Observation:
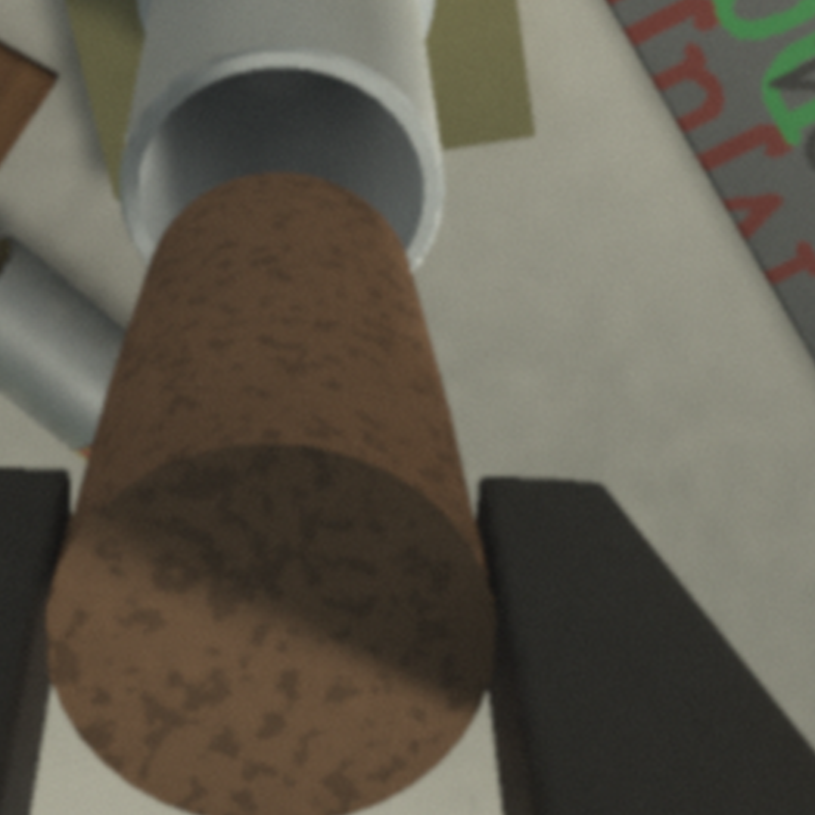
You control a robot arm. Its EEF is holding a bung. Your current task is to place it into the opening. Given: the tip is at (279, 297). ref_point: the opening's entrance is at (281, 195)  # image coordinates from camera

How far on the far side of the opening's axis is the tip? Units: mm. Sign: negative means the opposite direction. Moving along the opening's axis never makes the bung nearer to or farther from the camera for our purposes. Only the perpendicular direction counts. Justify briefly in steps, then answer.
Tip at (279, 297), opening at (281, 195)
Gap along the axis ≈ 14.6 mm
Pushed straight in, it lands at (281, 198)
Its miss has a component of 3.7 px away from the camera
Scale that way ≈ 10.67 px/mm
Offset = 3.7 / 10.67 = 0.3 mm
Final answer: 0.3
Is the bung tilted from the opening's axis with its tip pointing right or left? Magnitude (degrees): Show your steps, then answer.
Tip at (279, 297)
30 mm back along its center line: (273, 527)
If it were straight, that would be at (273, 577)
The difference has a component of 1.2 px left
At about 17.04 px/mm, that's 1.2 / 17.04 = 0.1 mm
Its back end leans asin(0.1 / 30) = 0° that way
Final answer: 0 degrees
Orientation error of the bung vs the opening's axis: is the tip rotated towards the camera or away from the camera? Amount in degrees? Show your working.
If it were straight, the bung would be seen about 33° from end-on
It's seen about 26° from end-on
Its back end leans 33 - 26 = 7° towards the camera, so its tip points away from the camera
Final answer: away, 7 degrees
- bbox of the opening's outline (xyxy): [139, 66, 424, 315]
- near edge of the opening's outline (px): (284, 66)
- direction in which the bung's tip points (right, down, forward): [0.00, -0.30, 0.95]
